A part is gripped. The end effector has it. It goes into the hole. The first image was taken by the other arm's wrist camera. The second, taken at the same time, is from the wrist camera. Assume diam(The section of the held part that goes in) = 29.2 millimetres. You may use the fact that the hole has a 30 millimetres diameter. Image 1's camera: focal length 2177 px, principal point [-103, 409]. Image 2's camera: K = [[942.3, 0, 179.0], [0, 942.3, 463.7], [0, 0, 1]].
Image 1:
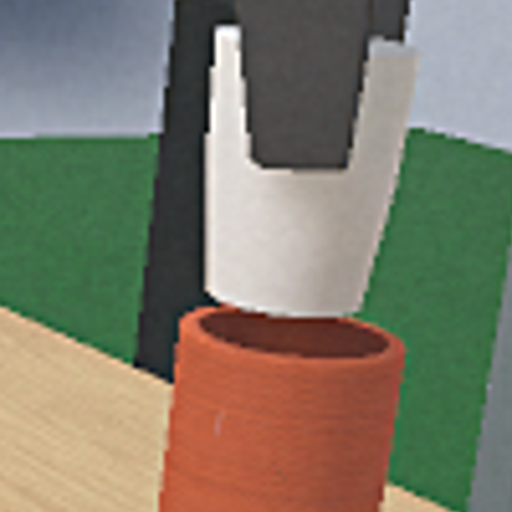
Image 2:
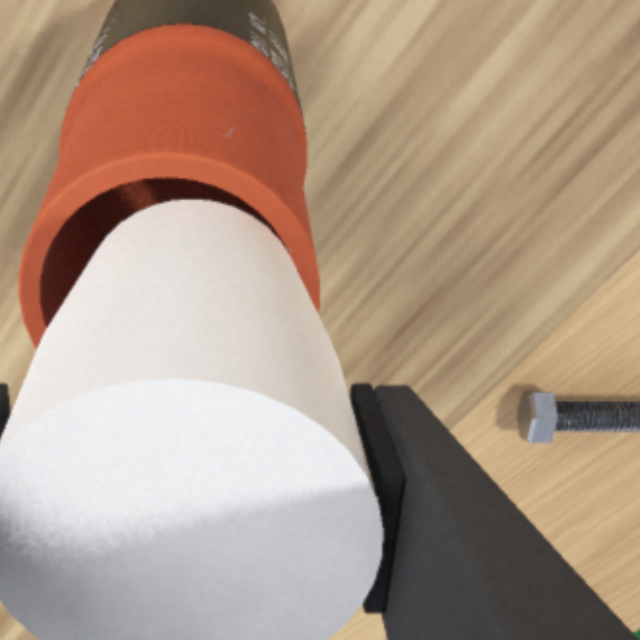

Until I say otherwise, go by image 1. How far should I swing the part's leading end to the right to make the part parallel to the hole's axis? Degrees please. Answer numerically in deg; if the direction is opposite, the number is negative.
0
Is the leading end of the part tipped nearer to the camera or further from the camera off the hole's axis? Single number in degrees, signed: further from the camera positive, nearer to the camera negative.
0
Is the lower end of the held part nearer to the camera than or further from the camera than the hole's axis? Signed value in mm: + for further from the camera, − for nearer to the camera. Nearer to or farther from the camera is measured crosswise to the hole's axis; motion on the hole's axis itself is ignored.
3.2
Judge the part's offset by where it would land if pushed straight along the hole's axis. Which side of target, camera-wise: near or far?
Far.
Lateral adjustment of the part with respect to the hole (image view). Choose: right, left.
Right
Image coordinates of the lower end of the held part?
[284, 298]
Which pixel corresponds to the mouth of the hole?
[292, 332]
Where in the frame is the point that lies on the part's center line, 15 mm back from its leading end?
[296, 204]
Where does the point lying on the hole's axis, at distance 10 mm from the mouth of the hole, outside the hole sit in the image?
[301, 270]
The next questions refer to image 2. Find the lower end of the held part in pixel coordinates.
[191, 303]
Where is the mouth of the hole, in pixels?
[168, 303]
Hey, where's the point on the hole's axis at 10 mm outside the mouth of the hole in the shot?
[164, 347]
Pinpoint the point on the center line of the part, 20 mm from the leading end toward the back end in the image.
[186, 403]
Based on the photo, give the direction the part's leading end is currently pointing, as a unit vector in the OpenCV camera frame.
[0.04, -0.60, 0.80]
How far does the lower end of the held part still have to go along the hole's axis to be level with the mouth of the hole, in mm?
4.6 mm
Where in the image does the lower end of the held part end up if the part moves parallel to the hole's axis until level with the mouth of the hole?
[193, 284]
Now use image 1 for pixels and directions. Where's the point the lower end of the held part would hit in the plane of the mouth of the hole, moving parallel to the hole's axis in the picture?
[280, 326]
